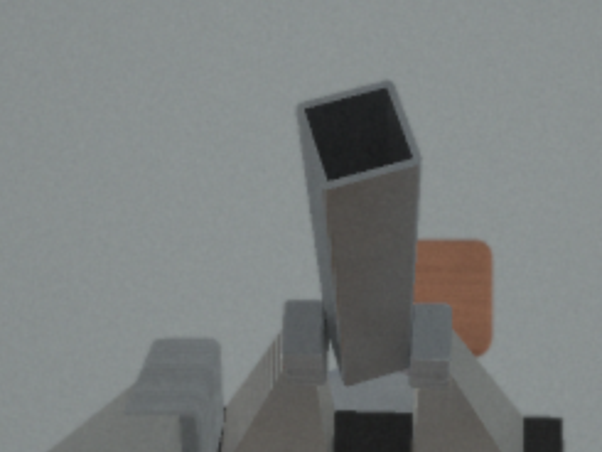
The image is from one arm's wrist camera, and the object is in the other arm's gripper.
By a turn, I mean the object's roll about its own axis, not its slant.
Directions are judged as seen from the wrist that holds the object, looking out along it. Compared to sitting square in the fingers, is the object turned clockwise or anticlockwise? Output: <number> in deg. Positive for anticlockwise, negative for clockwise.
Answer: -19.1

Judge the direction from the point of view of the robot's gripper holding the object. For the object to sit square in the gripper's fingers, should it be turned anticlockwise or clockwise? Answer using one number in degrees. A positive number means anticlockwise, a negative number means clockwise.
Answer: 19.1
